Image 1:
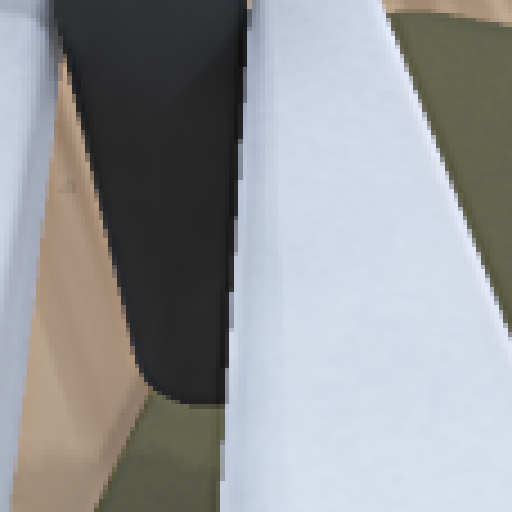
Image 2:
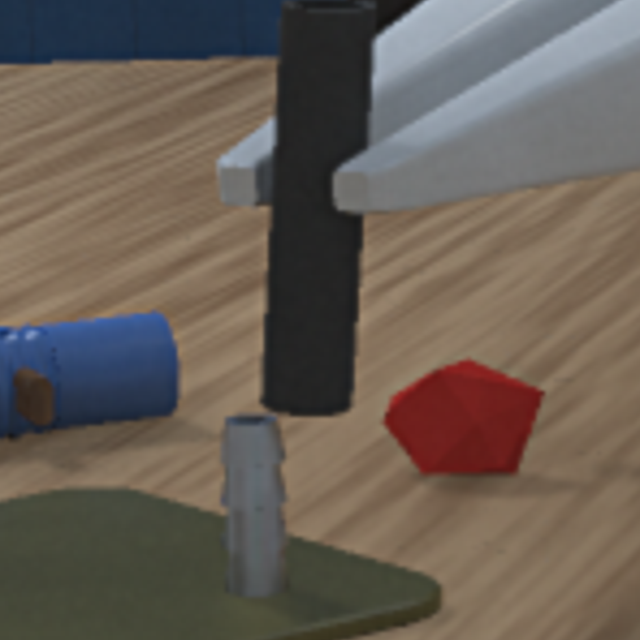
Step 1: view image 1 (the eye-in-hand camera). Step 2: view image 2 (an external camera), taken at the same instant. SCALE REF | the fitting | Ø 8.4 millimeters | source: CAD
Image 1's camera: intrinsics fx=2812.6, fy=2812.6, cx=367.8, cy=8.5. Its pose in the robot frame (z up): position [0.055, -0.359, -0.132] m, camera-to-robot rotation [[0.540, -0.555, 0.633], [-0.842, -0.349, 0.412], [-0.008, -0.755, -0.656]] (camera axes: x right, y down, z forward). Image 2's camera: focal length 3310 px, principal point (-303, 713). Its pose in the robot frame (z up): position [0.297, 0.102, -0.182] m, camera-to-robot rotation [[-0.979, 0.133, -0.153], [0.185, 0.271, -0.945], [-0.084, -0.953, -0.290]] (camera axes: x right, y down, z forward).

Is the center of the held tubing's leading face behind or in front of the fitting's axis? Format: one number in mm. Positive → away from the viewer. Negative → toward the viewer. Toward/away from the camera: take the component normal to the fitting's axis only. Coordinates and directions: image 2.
-3.5
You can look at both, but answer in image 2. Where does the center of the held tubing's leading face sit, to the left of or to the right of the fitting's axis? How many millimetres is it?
Right, 6.8 mm
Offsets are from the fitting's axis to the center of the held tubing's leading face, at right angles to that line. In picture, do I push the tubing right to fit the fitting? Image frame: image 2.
No
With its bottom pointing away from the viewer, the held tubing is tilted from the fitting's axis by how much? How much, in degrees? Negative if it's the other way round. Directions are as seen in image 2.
2
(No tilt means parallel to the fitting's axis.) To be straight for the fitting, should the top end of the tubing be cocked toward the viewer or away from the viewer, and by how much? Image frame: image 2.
Away from the viewer, 2°
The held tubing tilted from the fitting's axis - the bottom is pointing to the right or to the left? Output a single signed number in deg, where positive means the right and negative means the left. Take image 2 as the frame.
-5
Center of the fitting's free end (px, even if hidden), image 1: (333, 349)
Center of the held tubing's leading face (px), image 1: (218, 343)
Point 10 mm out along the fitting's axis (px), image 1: (330, 245)
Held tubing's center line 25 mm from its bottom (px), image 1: (164, 71)
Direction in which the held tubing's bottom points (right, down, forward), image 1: [0.10, 0.74, 0.67]
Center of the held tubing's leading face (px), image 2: (306, 406)
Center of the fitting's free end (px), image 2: (251, 419)
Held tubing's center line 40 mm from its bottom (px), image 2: (324, 83)
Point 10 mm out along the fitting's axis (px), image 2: (248, 341)
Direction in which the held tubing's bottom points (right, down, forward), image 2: [0.01, 0.94, 0.34]
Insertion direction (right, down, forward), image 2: [0.08, 0.95, 0.29]
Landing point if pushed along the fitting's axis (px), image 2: (306, 422)
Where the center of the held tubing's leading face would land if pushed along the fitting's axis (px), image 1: (220, 364)
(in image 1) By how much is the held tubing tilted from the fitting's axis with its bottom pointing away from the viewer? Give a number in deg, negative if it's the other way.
1
